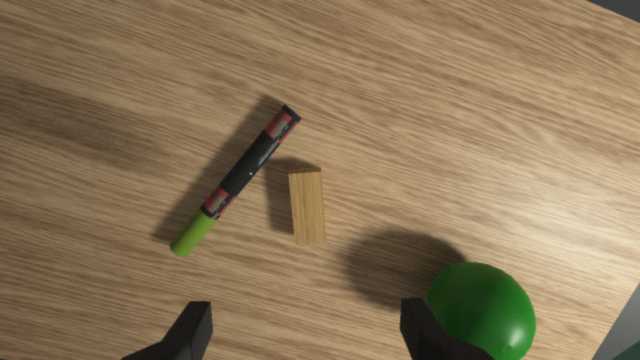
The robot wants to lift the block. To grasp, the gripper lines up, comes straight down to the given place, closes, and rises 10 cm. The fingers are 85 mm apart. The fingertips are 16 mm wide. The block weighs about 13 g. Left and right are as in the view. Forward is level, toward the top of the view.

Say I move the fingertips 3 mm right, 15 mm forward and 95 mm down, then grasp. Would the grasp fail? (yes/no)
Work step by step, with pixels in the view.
Open fingertips: (253, 213) and (369, 212)
Their height above the table: 22 mm
Way in: clear.
Between the pads: nothing. They close 6 mm short of it.
Answer: yes

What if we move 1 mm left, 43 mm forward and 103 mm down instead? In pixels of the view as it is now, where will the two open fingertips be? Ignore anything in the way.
(247, 172) and (363, 172)

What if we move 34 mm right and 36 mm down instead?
(292, 273) and (442, 271)

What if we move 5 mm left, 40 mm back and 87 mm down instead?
(243, 286) and (357, 285)

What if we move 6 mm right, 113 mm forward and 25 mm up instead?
(174, 31) and (467, 36)

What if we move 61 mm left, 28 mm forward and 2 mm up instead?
(55, 265) and (263, 262)

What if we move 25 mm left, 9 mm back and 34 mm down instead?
(185, 291) and (338, 288)

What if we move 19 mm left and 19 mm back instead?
(174, 354) and (358, 350)
